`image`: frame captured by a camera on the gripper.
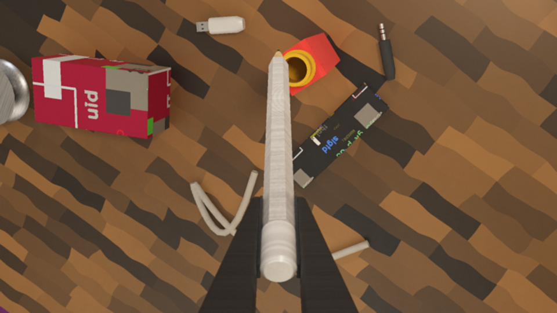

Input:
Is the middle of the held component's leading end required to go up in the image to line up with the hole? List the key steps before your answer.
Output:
Leading end at [278, 50], hole at [294, 70]
Gap along the axis ≈ 39.8 mm
Pushed straight in, it lands at [285, 50]
Its miss has a component of 19.8 px up in the image
Scale that way ≈ 1.75 px/mm
Offset = 19.8 / 1.75 = 11.3 mm
So: no
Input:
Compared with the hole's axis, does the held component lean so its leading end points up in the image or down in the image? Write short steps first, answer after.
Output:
Leading end at [278, 50]
50 mm back along its center line: [278, 93]
If it were straight, that would be at [265, 50]
The difference has a component of 43.9 px down in the image
At about 2.49 px/mm, that's 43.9 / 2.49 = 17.6 mm
Its tail end leans asin(17.6 / 50) = 21° that way, so its leading end points up in the image
So: up
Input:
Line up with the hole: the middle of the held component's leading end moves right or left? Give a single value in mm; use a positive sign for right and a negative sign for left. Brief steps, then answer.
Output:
Leading end at [278, 50], hole at [294, 70]
Gap along the axis ≈ 39.8 mm
Pushed straight in, it lands at [285, 50]
Its miss has a component of 8.7 px left
Scale that way ≈ 1.71 px/mm
Offset = 8.7 / 1.71 = 5.1 mm
So: 5.1
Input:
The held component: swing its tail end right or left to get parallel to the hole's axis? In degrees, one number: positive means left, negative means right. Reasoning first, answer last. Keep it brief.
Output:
Leading end at [278, 50]
50 mm back along its center line: [278, 93]
If it were straight, that would be at [265, 50]
The difference has a component of 11.6 px right
At about 2.44 px/mm, that's 11.6 / 2.44 = 4.8 mm
Its tail end leans asin(4.8 / 50) = 6° that way, so its leading end points left
So: 6
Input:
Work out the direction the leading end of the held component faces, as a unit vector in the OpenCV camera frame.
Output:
[0.00, -0.54, 0.84]
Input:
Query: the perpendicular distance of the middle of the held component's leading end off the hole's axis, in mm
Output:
12.4 mm
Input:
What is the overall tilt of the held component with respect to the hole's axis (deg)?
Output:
21°
